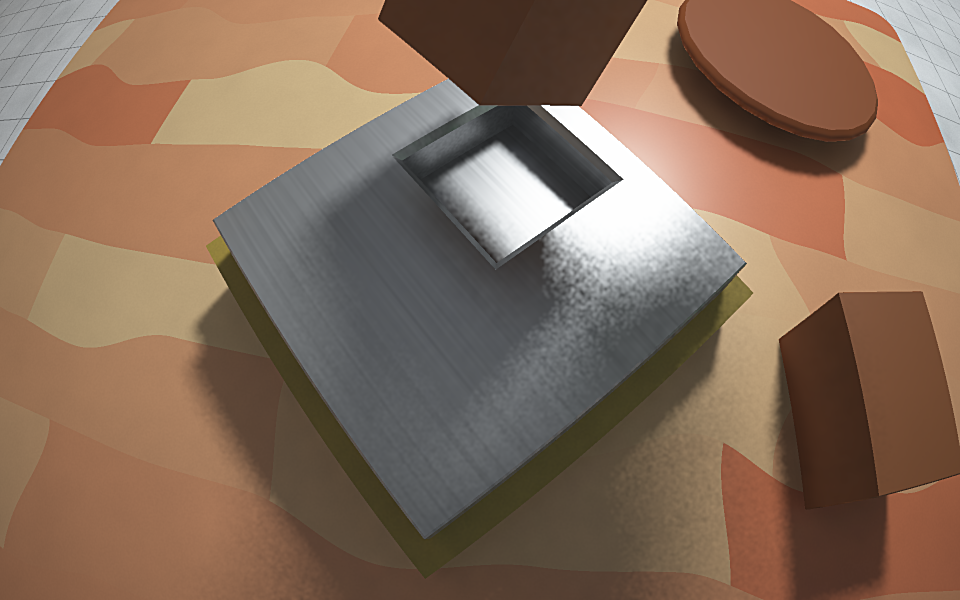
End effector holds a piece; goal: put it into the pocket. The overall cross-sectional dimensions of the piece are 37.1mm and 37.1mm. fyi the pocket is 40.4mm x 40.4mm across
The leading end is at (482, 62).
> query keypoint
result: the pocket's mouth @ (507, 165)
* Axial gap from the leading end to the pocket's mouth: 29 mm
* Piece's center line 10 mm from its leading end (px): (501, 25)
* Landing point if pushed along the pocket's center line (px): (480, 141)
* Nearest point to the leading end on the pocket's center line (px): (514, 86)
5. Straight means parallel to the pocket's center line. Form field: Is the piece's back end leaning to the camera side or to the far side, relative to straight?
The back end leans 22.3° to the far side.
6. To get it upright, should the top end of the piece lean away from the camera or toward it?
toward
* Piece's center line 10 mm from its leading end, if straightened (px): (483, 28)
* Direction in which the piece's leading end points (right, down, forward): [-0.42, 0.65, 0.64]
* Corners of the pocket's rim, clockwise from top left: (401, 155), (515, 91), (613, 178), (496, 259)
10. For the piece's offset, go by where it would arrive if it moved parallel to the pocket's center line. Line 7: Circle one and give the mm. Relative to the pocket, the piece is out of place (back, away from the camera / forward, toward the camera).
Back, away from the camera, 8 mm
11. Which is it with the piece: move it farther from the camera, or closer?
Move it closer to the camera, 8 mm.
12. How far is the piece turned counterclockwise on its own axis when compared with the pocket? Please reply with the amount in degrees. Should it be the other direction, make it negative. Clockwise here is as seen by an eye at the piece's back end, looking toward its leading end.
0.0
